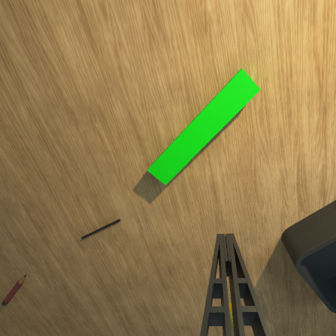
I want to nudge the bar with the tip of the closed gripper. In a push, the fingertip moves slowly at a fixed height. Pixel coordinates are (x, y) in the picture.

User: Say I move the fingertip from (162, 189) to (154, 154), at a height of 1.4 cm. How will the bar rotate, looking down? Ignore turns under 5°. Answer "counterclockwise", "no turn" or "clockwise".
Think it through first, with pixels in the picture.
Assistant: In the picture, it goes mostly up.
The center of mass is at (200, 131).
The push's line passes left of the center of mass.
Pushing up, left of the center of mass, turns it clockwise.
Answer: clockwise
